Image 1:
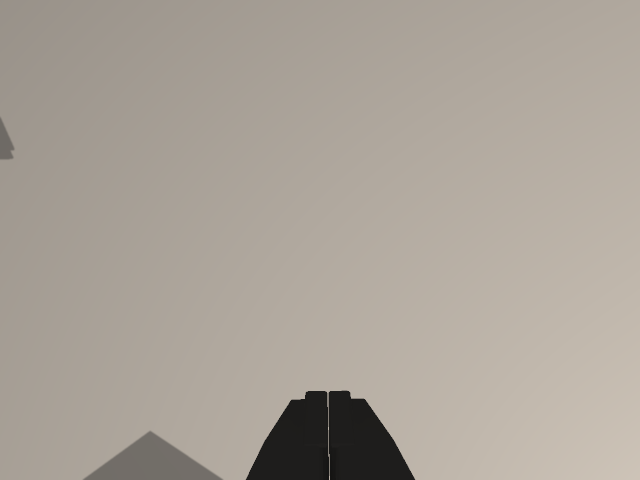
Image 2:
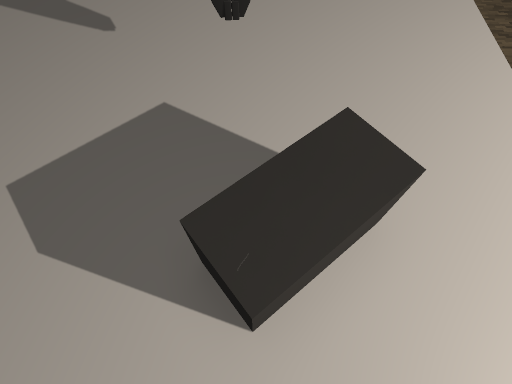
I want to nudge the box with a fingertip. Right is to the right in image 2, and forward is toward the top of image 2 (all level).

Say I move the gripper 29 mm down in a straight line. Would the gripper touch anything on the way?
No.
